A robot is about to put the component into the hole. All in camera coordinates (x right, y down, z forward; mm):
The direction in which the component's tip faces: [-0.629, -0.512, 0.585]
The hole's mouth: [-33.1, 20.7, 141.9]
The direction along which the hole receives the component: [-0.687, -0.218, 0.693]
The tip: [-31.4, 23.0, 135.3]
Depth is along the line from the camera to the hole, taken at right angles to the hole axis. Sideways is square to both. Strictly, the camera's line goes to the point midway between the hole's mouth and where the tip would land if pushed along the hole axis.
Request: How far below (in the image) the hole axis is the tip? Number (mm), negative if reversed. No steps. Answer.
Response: 3
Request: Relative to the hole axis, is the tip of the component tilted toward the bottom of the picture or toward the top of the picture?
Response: Up
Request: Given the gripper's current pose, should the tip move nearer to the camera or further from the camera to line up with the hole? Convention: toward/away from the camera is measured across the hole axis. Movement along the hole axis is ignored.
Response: Further
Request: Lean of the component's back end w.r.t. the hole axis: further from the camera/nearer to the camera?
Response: Further
